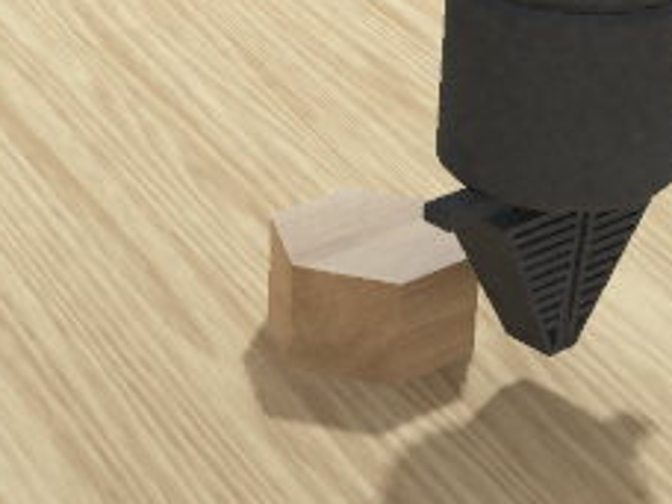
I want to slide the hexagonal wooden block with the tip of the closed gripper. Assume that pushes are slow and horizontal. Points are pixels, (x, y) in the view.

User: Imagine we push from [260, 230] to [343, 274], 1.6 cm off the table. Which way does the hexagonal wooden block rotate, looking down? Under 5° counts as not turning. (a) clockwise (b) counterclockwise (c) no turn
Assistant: c

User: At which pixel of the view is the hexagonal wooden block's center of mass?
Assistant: [372, 284]

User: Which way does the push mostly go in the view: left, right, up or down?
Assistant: right
